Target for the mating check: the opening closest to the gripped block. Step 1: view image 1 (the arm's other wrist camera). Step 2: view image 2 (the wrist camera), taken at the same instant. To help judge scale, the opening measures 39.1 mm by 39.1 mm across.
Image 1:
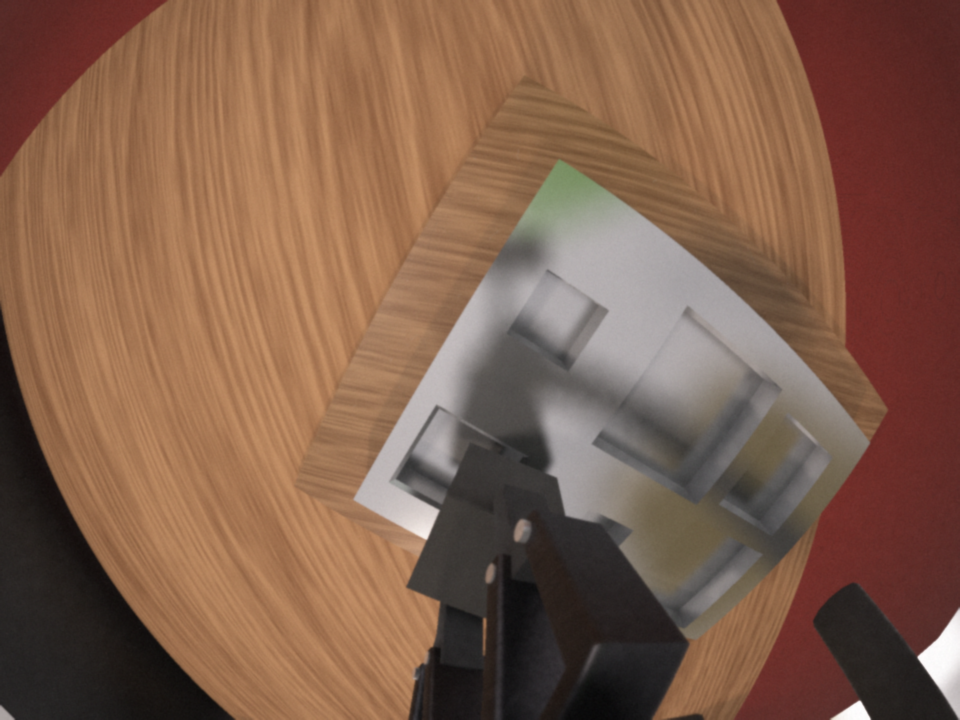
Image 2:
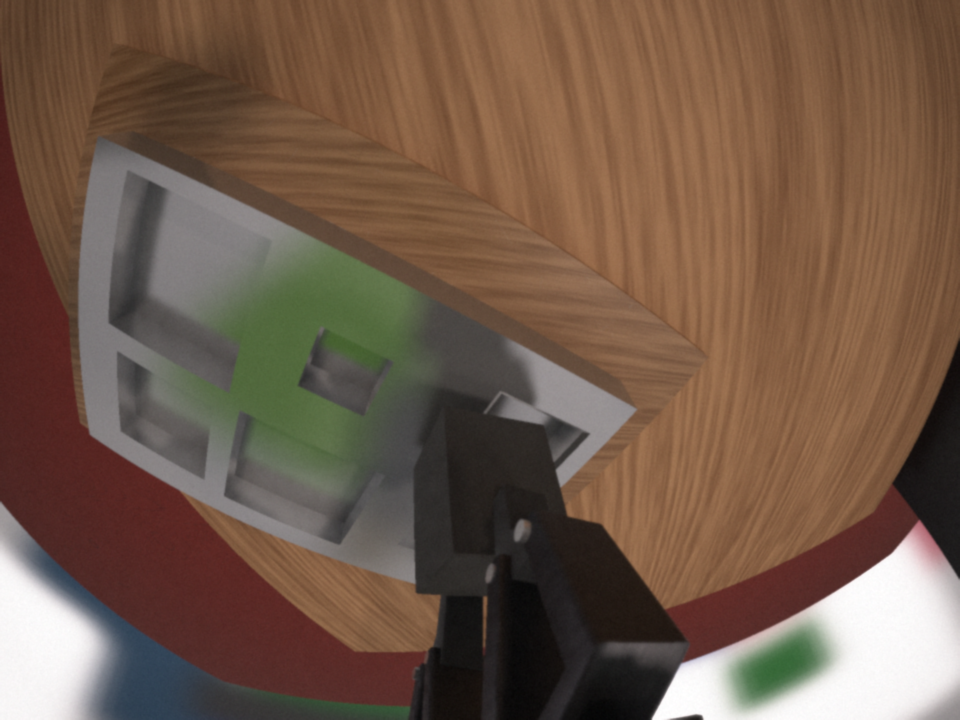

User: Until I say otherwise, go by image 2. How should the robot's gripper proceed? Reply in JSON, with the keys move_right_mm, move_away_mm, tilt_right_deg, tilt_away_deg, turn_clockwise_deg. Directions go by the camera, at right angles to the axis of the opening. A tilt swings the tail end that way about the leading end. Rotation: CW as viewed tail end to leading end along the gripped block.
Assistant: {"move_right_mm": 15.1, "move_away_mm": 10.7, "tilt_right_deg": -2, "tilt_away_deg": -11, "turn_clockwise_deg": 10}

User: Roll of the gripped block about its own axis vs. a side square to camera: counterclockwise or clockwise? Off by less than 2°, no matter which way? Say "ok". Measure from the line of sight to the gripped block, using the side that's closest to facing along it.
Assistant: Clockwise
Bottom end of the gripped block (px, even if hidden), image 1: x=495, y=499
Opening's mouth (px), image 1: x=456, y=471
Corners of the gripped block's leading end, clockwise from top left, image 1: x=471, y=443, x=554, y=477, x=518, y=548, x=439, y=517
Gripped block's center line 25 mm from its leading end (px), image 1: x=491, y=527
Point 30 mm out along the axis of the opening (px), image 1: x=448, y=514
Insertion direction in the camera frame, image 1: [0.05, -0.25, 0.97]
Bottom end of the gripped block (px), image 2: x=475, y=446
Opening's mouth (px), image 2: x=516, y=450
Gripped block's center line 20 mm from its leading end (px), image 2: x=481, y=493
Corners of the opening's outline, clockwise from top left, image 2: x=502, y=396, x=583, y=435, x=527, y=493, x=448, y=464
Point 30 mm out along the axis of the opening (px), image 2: x=525, y=510
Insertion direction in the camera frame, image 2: [-0.05, -0.51, 0.86]
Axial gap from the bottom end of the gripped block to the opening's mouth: 6.2 mm
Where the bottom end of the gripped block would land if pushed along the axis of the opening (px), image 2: x=475, y=435
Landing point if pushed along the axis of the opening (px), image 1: x=495, y=490
